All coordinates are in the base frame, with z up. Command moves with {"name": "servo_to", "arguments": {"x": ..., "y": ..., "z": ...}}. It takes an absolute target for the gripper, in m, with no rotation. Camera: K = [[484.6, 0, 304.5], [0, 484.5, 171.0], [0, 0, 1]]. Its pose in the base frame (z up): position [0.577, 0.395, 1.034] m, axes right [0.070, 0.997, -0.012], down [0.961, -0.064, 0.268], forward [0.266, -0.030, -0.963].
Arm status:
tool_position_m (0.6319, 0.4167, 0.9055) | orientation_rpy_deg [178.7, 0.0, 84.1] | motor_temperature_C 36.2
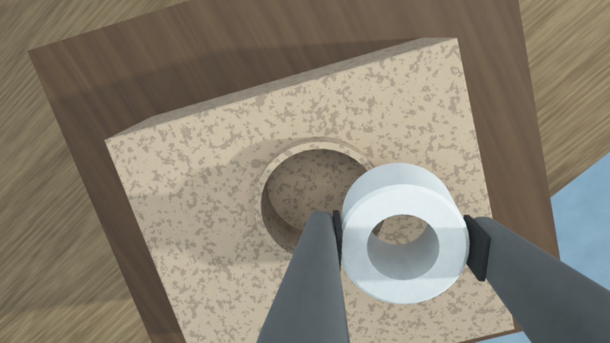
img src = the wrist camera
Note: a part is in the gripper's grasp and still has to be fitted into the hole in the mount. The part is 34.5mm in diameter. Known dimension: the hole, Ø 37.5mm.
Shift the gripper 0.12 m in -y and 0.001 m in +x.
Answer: {"name": "servo_to", "arguments": {"x": 0.6329, "y": 0.2967, "z": 0.9055}}
